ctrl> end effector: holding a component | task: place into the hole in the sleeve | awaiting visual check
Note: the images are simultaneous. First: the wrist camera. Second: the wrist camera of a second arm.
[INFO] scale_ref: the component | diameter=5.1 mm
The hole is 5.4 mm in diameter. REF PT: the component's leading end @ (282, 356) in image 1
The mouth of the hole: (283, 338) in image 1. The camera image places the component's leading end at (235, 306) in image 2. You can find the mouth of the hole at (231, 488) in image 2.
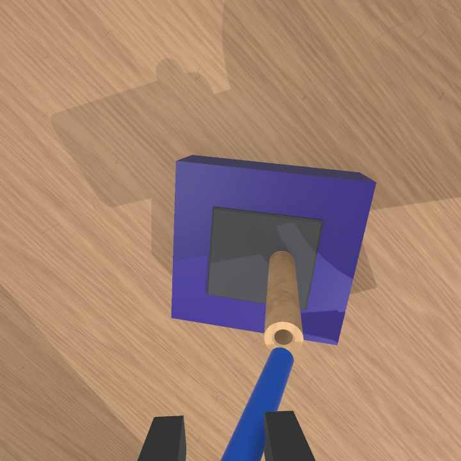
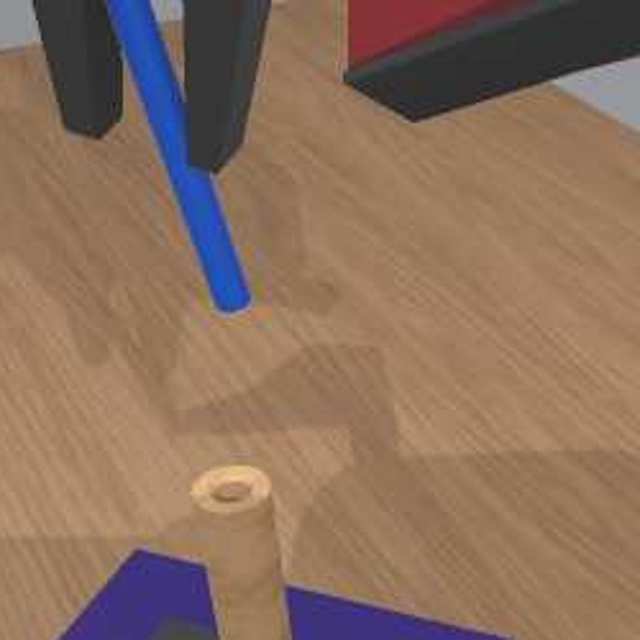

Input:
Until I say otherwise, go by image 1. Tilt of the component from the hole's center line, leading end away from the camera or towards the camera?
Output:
Away

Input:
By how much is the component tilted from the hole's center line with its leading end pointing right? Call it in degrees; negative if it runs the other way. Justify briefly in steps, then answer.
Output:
Leading end at (282, 356)
20 mm back along its center line: (252, 430)
If it were straight, that would be at (283, 444)
The difference has a component of 30.9 px left
At about 6.42 px/mm, that's 30.9 / 6.42 = 4.8 mm
Its rear end leans asin(4.8 / 20) = 14° that way, so its leading end points right
So: 14

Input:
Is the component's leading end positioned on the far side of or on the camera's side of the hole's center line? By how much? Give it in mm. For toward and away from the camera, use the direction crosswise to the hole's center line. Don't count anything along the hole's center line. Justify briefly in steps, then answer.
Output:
Image 1: leading end at (282, 356), hole at (283, 338)
Image 2: leading end at (235, 306), hole at (231, 488)
Let g be the gap along the axis, d the offset away from image 1's camera, and s the offset to the right in image 1
s ≈ -0.3 mm
In image 1 it looks 3.7 mm out along the axis: 0.6 g + 0.8 d = 3.7
In image 2 it looks 24.6 mm out along the axis: 0.81 g - 0.54 d - 0.24 s = 24.6
Solving: g = 22.2 mm, d = -12.1 mm
So: 12.1 mm to the camera's side

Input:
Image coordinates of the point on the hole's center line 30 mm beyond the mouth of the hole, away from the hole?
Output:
(285, 431)

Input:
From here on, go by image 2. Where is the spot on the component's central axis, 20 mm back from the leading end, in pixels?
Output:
(183, 160)

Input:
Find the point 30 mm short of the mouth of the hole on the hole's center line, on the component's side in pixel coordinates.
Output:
(199, 297)

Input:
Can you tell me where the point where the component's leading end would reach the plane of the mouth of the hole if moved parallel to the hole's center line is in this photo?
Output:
(254, 440)

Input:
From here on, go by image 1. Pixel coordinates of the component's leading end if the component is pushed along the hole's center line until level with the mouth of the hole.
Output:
(281, 302)
